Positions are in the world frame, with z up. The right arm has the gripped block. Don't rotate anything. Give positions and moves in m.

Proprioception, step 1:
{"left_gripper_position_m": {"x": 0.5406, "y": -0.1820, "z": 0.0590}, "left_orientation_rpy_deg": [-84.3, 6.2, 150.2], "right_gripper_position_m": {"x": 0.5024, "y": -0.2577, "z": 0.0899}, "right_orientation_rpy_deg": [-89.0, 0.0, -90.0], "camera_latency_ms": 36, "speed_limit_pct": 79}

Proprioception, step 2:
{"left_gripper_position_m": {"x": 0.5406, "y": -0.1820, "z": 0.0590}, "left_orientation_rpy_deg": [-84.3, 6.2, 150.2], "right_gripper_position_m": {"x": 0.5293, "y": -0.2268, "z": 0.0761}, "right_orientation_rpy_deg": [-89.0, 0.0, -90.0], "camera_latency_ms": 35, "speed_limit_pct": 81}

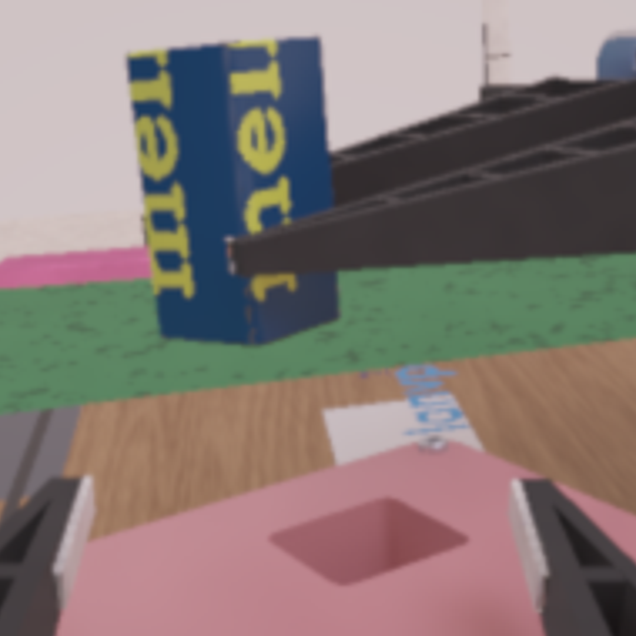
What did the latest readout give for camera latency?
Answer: 35 ms
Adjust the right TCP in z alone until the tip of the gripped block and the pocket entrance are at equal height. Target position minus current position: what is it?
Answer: {"x": 0.0000, "y": 0.0000, "z": -0.0200}
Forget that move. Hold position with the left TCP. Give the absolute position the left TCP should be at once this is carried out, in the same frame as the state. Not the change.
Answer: {"x": 0.5406, "y": -0.1820, "z": 0.0590}
